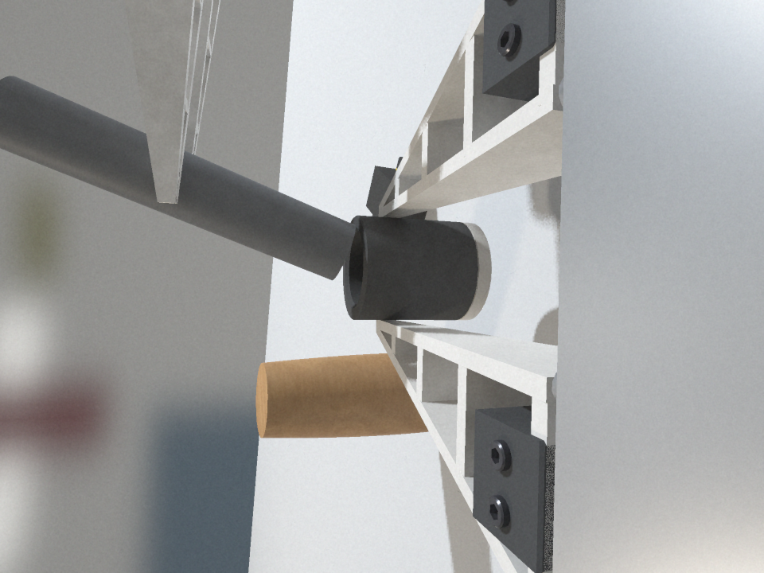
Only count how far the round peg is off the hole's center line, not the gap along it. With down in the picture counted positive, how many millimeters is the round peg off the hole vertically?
-4.7 mm
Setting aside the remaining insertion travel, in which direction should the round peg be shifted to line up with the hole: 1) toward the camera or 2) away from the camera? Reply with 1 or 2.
2
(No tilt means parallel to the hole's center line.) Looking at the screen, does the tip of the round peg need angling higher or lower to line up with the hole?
Higher
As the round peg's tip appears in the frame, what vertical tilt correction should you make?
Tip tilted up
